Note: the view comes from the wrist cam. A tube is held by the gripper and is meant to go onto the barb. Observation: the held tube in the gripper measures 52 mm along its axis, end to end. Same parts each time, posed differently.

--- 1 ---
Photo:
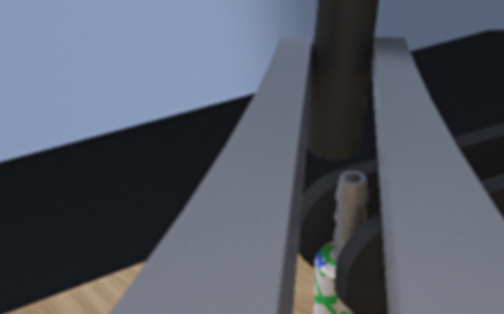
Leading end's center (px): (332, 145)
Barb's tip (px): (353, 177)
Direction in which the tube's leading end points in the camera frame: [-0.10, 0.91, 0.40]

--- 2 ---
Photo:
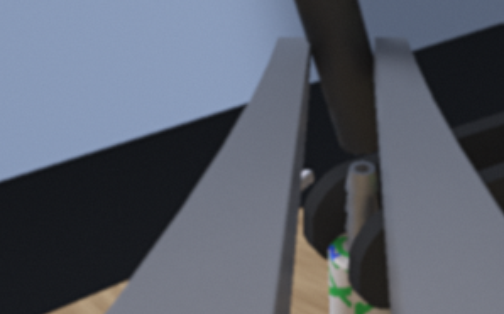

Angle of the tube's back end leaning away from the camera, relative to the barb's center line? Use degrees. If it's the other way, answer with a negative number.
-9
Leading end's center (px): (366, 136)
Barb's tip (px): (362, 168)
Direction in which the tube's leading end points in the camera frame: [0.24, 0.82, 0.52]

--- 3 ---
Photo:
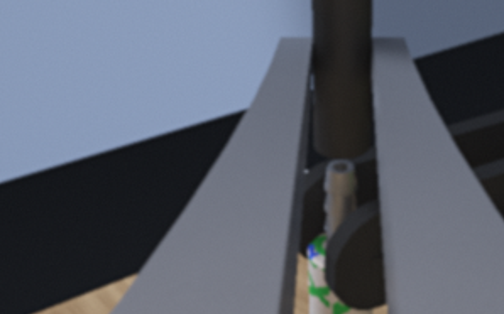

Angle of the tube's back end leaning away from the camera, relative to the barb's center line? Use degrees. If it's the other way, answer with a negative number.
0
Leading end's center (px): (342, 145)
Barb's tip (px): (340, 166)
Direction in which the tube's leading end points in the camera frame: [0.00, 0.92, 0.40]

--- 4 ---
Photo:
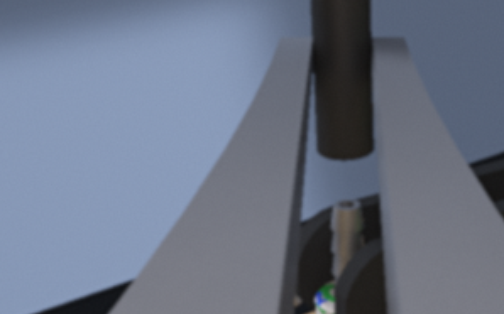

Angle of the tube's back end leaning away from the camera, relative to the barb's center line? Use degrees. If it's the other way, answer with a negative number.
0
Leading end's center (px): (345, 150)
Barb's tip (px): (346, 204)
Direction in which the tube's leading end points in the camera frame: [0.03, 0.97, 0.24]

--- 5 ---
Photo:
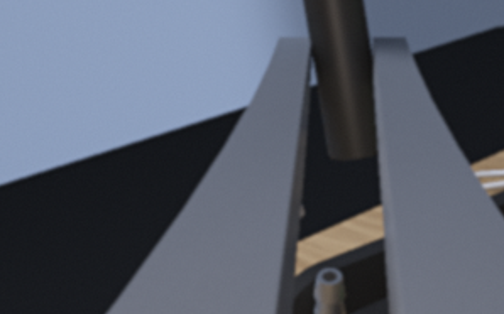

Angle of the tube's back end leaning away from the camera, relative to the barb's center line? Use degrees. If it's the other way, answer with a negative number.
14
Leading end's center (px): (357, 151)
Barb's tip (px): (329, 276)
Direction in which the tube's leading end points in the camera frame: [0.16, 0.97, 0.16]

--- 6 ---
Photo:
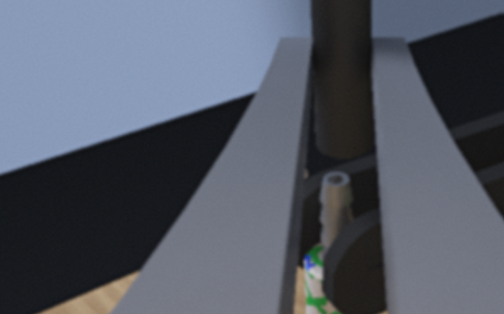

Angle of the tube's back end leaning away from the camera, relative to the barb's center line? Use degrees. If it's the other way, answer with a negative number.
-2
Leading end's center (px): (344, 144)
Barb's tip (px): (336, 179)
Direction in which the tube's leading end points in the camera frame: [0.02, 0.90, 0.44]

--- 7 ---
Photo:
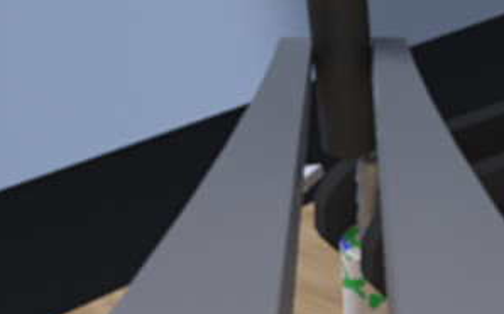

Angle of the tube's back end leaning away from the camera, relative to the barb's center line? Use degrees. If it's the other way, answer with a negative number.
-1
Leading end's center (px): (350, 144)
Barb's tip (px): (371, 158)
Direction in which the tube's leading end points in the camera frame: [0.08, 0.91, 0.41]

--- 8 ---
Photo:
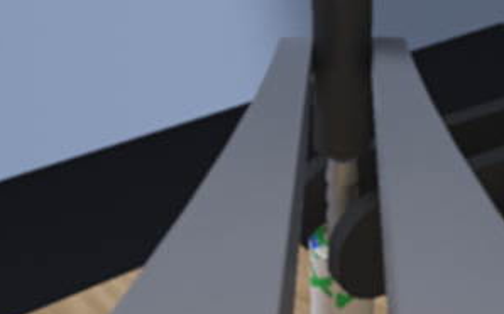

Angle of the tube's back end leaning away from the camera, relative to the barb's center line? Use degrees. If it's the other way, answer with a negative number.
0
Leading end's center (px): (342, 145)
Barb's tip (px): (342, 156)
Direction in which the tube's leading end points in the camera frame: [0.00, 0.92, 0.40]
